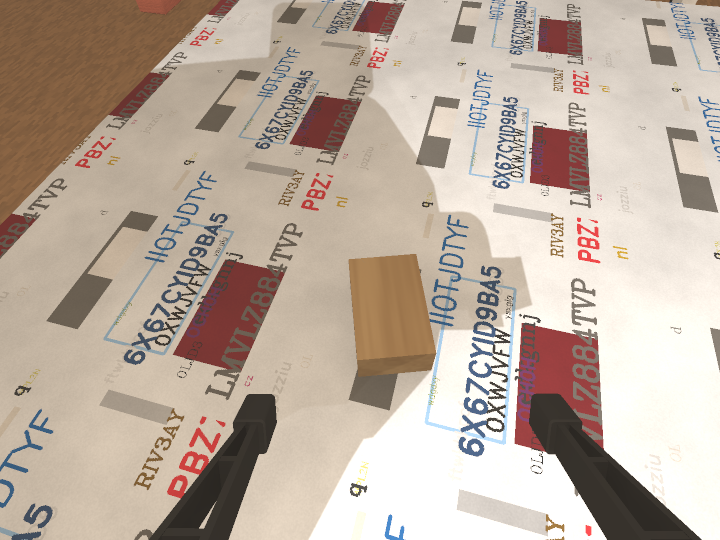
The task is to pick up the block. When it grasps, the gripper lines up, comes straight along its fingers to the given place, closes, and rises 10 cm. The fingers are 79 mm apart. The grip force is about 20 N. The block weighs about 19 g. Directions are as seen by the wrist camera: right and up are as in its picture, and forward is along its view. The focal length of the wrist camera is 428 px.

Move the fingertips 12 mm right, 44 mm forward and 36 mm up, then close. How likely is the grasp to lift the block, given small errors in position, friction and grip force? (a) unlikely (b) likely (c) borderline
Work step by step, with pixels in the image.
Open fingertips: (325, 288) and (515, 287)
Their height above the table: 32 mm
Way in: clear.
Between the pads: nothing. They close 13 mm to the side of it.
Answer: a

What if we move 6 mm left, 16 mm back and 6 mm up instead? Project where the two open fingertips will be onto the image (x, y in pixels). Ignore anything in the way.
(242, 408) and (530, 407)
